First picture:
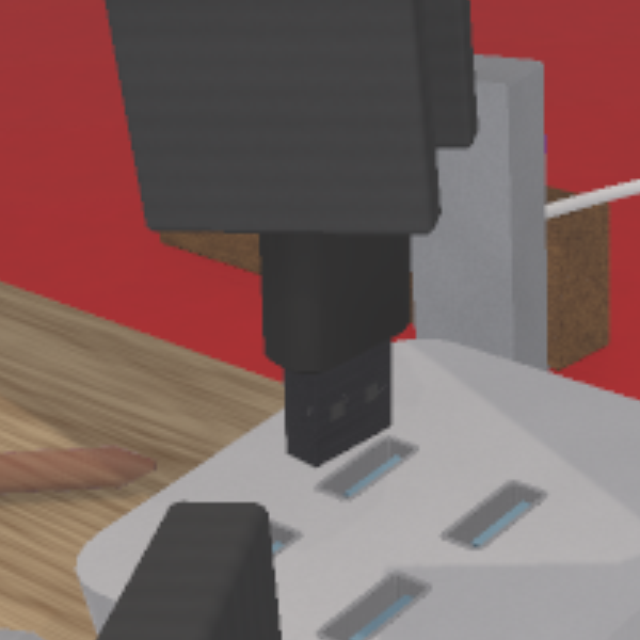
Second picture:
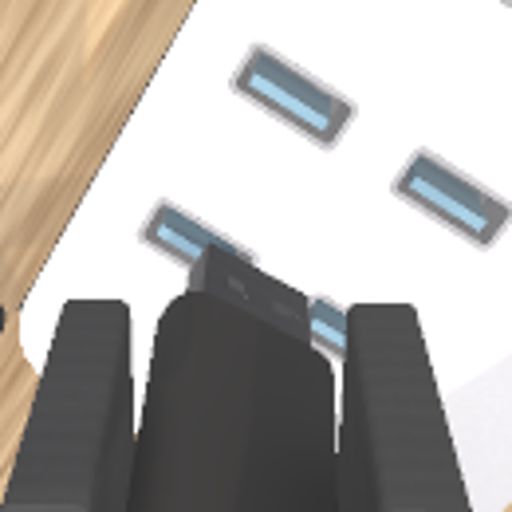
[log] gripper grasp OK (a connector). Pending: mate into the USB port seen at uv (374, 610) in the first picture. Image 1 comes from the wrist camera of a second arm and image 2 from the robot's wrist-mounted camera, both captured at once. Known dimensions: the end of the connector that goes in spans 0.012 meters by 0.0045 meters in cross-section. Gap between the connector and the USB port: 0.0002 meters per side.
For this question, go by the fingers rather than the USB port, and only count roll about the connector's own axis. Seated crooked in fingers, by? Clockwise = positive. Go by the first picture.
+30°
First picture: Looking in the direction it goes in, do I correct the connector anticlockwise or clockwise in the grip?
anticlockwise
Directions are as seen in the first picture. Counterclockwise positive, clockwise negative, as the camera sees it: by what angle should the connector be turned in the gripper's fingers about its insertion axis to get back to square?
30°
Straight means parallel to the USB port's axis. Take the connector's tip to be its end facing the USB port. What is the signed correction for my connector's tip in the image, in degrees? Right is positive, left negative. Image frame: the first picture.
10°
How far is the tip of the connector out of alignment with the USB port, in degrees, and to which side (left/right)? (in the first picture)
10 degrees, left
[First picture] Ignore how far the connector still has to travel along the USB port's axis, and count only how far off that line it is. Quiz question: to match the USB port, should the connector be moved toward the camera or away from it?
Toward it
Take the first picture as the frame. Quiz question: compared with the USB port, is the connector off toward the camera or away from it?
Away from it
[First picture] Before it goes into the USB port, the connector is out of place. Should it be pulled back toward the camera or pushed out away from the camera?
Pulled back
